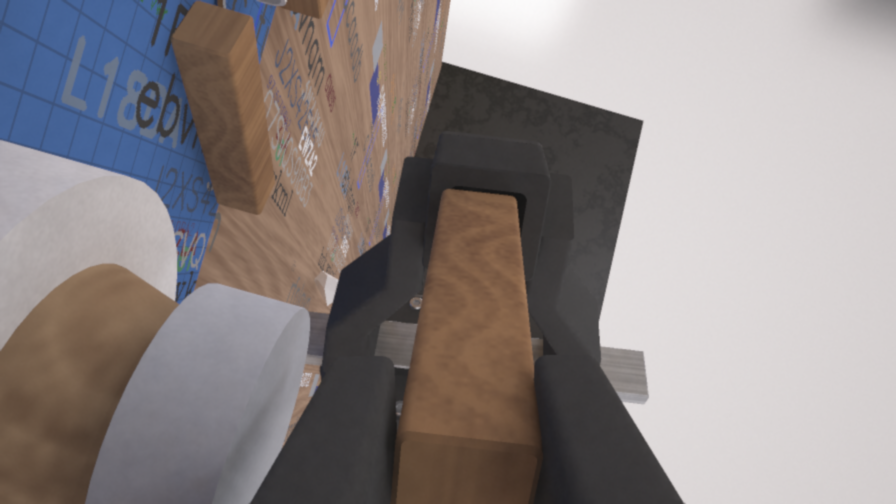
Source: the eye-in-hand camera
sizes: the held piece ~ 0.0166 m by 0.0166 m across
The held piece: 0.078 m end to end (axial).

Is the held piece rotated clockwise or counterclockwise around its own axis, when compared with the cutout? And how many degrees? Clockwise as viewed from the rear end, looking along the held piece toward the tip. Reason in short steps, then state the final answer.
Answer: Across its tip, its midline runs from (442, 221) to (508, 229)
Matched to the cutout, that would run from (442, 221) to (508, 229)
So it's rolled about 0°
So: 0°
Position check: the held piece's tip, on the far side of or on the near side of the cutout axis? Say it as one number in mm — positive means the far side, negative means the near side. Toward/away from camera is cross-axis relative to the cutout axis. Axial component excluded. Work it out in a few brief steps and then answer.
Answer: Tip at (475, 225), cutout at (484, 224)
Gap along the axis ≈ 0.2 mm
Pushed straight in, it lands at (475, 225)
Its miss has a component of 0.8 px to the far side
Scale that way ≈ 4.06 px/mm
Offset = 0.8 / 4.06 = 0.2 mm
So: 0.2
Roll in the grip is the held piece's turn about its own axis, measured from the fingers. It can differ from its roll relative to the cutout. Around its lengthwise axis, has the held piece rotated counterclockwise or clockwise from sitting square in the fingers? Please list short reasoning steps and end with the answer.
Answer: Across its tip, its midline runs from (442, 221) to (508, 229)
Square in the fingers, that would run from (442, 225) to (509, 225)
So it's rolled about 7° clockwise
So: clockwise
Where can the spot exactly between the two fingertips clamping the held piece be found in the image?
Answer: (464, 432)
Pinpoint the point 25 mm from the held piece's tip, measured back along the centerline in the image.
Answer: (473, 278)
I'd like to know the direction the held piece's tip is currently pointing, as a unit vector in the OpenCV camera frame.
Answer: [0.06, -0.44, 0.90]
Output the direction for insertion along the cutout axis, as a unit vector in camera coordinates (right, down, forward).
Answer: [0.06, -0.44, 0.90]
